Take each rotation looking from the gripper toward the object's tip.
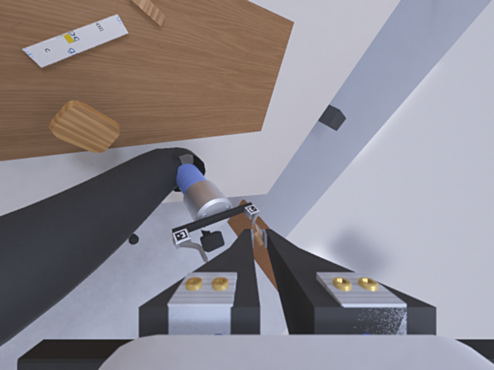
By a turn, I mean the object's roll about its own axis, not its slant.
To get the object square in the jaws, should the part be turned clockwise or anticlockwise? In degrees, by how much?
29.8° clockwise
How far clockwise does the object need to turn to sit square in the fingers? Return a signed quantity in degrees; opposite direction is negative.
29.8
